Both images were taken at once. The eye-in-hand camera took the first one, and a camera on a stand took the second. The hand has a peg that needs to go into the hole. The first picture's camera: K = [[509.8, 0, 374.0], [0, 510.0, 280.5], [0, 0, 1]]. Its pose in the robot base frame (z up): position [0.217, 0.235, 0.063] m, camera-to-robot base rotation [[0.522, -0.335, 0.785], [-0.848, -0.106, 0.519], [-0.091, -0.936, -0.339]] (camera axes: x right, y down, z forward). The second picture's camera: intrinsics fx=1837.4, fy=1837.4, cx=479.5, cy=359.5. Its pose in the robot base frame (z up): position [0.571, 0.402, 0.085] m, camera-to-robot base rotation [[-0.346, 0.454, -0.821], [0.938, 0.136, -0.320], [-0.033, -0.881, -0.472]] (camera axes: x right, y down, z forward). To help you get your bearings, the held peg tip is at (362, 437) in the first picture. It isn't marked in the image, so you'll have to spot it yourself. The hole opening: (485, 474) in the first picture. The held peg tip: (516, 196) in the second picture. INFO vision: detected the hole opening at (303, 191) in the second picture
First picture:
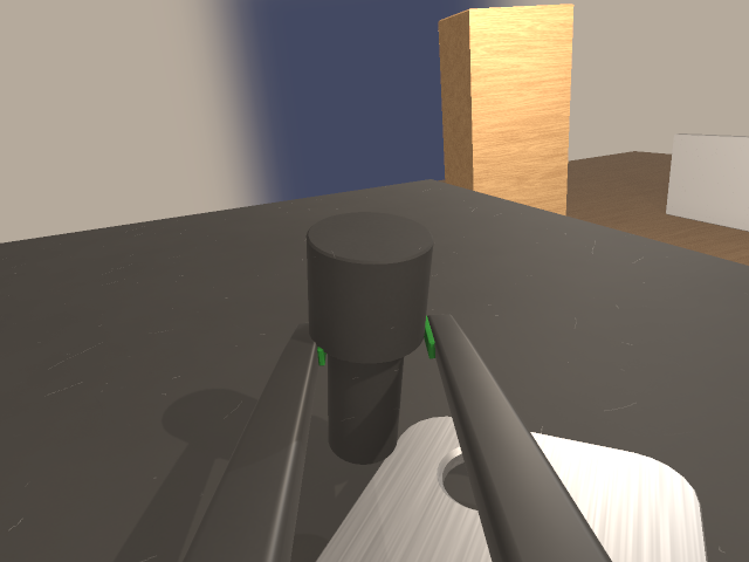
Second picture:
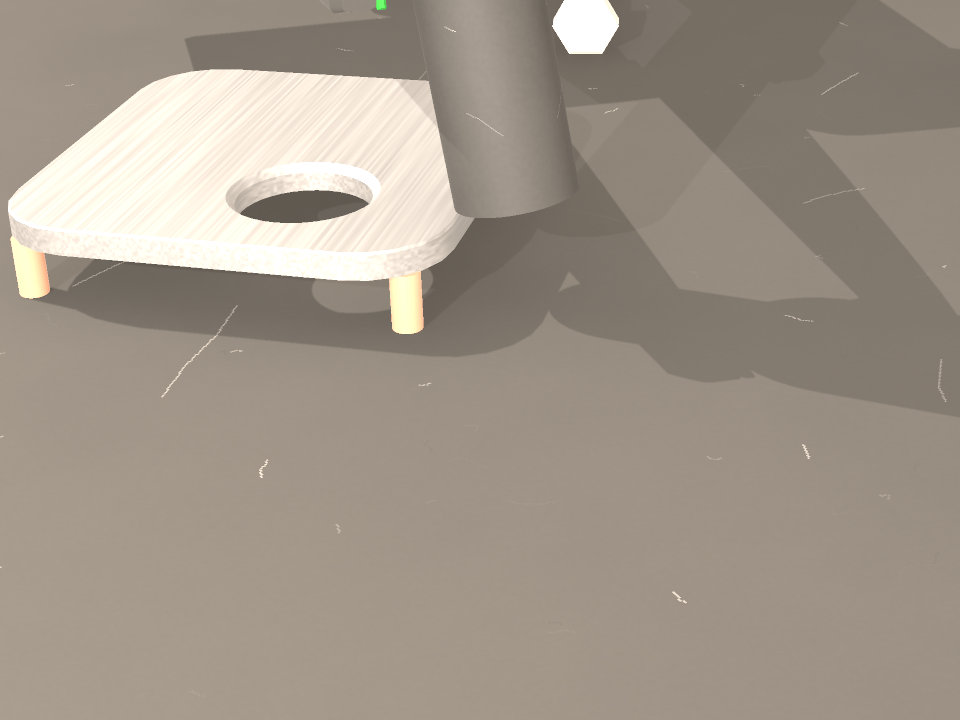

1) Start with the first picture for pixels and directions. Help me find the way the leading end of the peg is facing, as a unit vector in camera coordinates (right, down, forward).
[-0.04, 0.88, 0.47]

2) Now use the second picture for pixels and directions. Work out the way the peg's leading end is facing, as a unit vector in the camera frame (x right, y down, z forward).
[0.19, 0.92, 0.36]

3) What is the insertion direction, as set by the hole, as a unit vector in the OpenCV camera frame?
[0.03, 0.88, 0.47]

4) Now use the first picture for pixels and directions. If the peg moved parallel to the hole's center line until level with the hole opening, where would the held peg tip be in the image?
(363, 443)

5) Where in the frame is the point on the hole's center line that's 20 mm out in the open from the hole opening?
(484, 409)

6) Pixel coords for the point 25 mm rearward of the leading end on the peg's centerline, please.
(365, 368)

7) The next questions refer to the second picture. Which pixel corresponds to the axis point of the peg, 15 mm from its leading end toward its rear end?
(499, 105)

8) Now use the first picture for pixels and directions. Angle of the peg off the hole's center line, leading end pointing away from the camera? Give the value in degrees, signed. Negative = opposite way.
8

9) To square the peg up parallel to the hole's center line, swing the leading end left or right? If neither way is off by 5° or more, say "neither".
right

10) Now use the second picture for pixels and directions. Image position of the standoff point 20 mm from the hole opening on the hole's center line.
(293, 75)

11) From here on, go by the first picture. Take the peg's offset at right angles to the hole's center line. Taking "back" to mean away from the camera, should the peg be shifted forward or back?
forward

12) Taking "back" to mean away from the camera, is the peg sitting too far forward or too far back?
too far back

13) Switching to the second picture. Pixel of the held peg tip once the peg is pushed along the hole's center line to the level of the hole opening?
(517, 208)

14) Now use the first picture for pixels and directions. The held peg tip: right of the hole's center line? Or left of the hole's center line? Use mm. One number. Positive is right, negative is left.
-33.0
